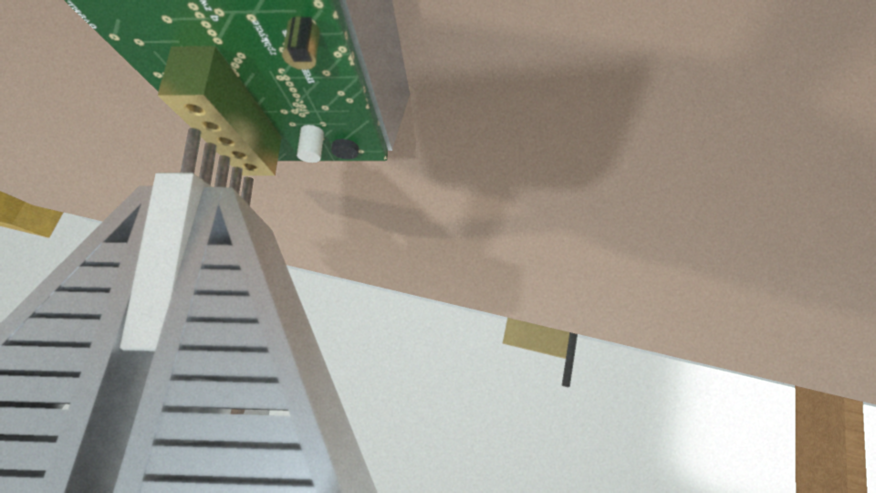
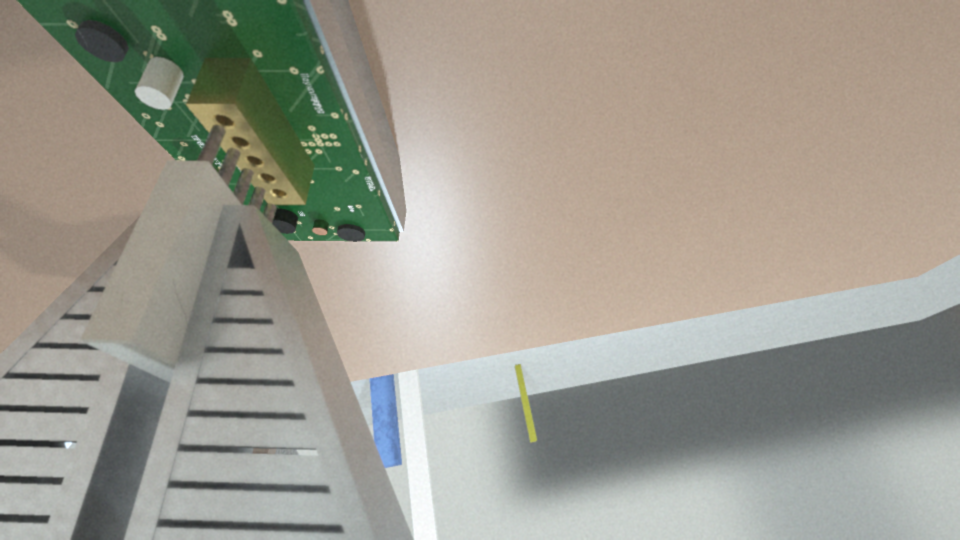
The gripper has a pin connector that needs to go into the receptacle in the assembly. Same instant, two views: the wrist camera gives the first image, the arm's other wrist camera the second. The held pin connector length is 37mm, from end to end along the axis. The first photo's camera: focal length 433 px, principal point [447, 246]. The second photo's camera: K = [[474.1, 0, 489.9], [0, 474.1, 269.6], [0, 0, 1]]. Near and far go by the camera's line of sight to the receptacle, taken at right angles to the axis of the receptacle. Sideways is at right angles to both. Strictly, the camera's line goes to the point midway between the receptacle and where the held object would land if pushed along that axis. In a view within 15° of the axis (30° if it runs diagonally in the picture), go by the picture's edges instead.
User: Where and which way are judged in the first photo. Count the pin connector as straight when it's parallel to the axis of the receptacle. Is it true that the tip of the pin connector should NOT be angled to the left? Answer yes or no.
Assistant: yes
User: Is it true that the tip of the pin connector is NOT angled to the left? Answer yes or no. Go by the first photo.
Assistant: no
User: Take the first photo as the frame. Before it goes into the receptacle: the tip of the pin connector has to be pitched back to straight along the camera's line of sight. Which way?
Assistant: Away from the lens
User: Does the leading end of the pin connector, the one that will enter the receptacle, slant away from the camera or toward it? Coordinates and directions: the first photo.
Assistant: toward
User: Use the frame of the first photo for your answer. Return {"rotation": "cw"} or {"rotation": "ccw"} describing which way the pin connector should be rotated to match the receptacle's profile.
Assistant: {"rotation": "ccw"}
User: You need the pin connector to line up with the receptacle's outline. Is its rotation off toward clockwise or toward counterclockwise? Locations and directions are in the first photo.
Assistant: It's off toward clockwise.
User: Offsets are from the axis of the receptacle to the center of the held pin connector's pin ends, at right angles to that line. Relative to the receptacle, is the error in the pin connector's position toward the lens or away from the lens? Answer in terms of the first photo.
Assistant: Away from the lens
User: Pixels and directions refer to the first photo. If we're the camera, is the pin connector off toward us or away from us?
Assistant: away from us
